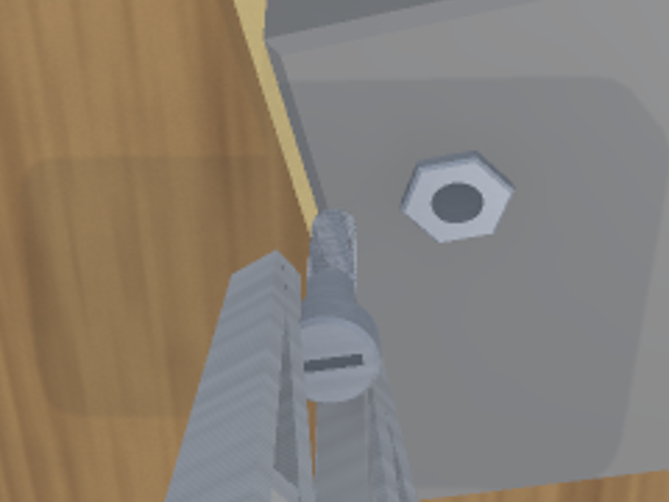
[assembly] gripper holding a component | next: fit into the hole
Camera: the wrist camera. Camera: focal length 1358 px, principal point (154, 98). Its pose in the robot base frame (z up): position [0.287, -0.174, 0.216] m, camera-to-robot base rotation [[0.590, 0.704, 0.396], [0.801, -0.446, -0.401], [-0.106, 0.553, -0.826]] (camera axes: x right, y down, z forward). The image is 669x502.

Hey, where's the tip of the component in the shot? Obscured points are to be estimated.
(334, 227)
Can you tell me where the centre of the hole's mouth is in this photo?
(457, 203)
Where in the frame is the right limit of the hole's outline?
(483, 201)
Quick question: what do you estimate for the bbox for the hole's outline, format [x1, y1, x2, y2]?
[431, 182, 483, 223]
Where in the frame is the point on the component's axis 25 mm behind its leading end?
(327, 362)
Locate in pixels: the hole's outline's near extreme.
(456, 182)
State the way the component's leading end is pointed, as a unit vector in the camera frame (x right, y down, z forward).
[0.15, -0.40, 0.90]
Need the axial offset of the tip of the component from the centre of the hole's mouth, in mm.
4.5 mm
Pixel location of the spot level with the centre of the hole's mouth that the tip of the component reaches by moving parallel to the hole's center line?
(334, 201)
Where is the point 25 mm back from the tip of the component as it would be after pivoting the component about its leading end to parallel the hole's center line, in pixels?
(335, 398)
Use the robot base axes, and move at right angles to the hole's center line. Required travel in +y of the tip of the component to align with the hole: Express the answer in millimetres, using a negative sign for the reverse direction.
11.2
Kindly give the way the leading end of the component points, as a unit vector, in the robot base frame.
[0.16, -0.07, -0.98]
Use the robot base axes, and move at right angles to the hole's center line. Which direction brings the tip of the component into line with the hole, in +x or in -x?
+x
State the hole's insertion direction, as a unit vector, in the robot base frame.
[0.00, 0.00, -1.00]
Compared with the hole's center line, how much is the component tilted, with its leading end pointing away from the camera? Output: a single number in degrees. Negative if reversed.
10
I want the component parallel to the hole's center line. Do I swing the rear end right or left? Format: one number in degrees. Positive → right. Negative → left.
1
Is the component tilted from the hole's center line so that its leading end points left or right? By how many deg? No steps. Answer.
right, 1°
